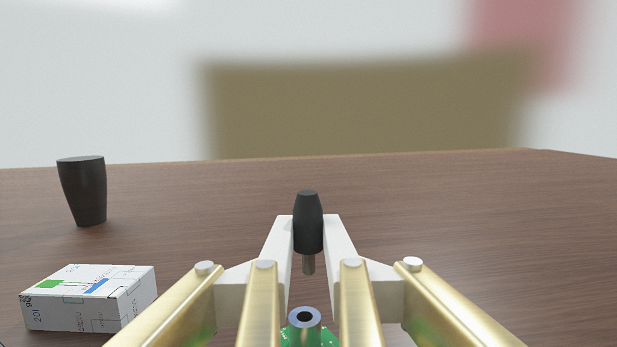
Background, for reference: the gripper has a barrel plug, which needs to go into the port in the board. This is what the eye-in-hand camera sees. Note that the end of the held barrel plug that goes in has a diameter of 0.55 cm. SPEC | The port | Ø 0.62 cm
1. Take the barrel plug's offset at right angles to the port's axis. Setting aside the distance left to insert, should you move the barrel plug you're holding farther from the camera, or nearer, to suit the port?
Nearer
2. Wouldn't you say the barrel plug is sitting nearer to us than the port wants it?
No
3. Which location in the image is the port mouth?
[304, 316]
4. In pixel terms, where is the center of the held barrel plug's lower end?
[308, 273]
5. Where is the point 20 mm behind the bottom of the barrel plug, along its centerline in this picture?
[307, 226]
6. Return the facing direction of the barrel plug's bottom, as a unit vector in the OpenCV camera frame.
[0.02, 0.98, 0.21]
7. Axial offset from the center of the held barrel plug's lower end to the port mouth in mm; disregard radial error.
11.4 mm
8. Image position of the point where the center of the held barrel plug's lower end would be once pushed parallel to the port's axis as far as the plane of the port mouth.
[309, 298]
